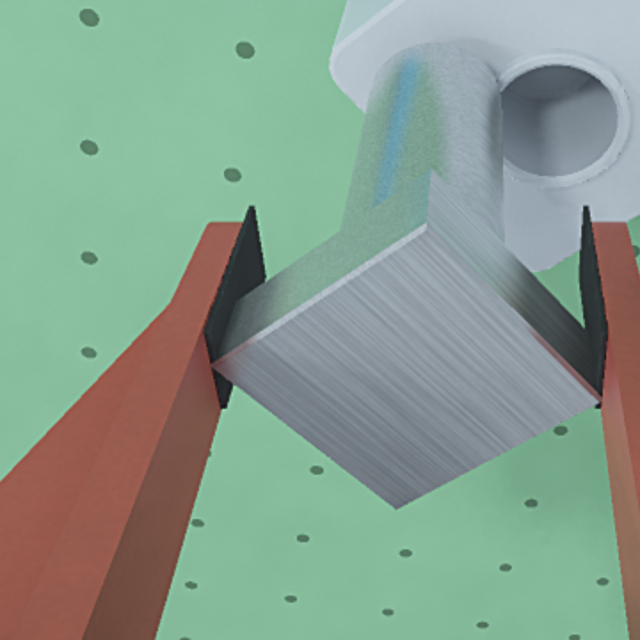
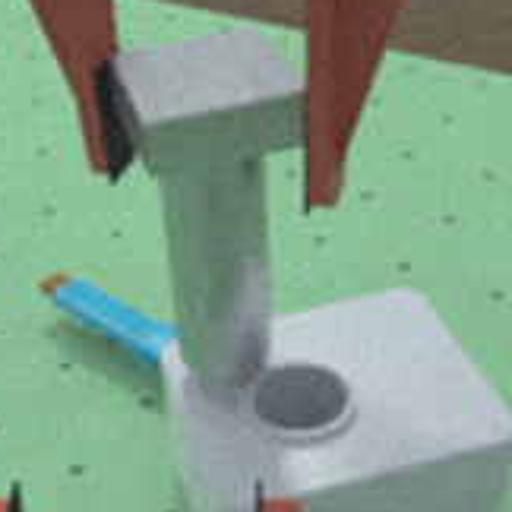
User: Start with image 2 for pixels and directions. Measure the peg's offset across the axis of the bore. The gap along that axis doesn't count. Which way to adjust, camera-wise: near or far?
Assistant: Near.
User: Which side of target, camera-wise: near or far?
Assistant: Far.
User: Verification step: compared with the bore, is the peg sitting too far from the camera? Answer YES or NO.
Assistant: YES
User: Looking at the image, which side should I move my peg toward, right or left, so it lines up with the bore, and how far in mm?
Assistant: Right, 17.3 mm
